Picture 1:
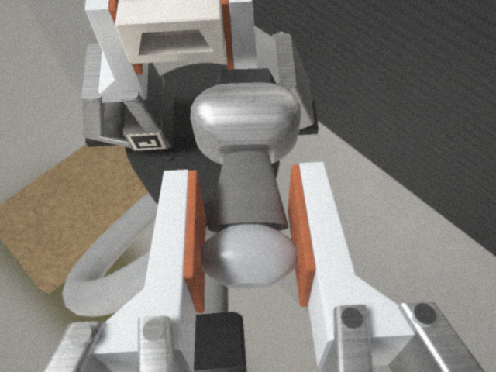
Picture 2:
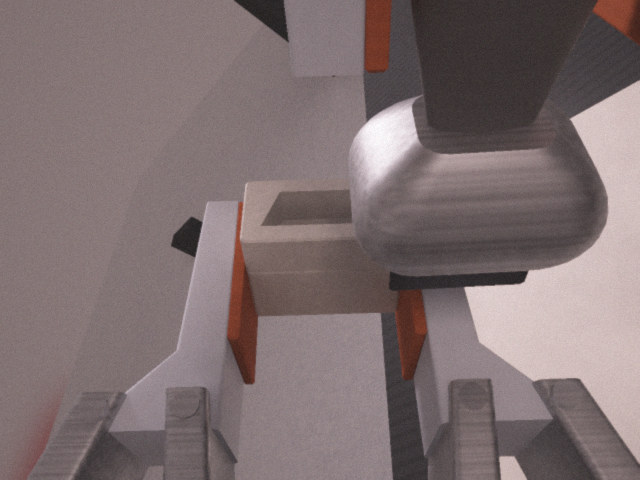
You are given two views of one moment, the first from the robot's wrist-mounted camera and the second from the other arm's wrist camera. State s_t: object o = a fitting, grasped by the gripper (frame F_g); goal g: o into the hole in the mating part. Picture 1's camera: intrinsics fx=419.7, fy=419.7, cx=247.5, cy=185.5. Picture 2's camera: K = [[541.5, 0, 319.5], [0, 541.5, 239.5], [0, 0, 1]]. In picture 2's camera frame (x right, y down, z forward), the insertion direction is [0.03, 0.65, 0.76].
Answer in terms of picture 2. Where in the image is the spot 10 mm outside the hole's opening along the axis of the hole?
(321, 168)
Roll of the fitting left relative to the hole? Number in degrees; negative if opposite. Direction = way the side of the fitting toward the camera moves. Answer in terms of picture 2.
0
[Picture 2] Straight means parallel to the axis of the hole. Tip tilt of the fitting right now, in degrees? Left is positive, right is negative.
-2°
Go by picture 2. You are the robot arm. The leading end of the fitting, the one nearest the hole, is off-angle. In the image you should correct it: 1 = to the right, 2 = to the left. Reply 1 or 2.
2
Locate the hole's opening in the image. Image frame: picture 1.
(173, 42)
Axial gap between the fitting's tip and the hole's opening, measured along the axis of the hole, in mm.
1 mm
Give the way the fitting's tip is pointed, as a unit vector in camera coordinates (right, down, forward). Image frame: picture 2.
[0.06, 0.65, 0.76]
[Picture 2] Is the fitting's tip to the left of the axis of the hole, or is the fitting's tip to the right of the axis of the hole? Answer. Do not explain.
Right
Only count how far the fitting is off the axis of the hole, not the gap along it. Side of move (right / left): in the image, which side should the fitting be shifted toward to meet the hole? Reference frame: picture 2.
Left
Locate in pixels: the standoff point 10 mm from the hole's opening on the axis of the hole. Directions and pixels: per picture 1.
(172, 67)
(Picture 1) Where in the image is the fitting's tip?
(245, 76)
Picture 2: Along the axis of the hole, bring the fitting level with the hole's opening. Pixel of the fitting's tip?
(451, 271)
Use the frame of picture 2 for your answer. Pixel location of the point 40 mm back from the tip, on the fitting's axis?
(492, 63)
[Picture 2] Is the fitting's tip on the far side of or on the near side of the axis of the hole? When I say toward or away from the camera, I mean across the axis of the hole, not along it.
Near side
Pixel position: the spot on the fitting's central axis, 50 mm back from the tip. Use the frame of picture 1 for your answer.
(247, 209)
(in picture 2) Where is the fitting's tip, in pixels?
(451, 269)
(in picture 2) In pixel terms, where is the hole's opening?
(323, 206)
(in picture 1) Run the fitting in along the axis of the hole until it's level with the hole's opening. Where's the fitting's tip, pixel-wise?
(245, 75)
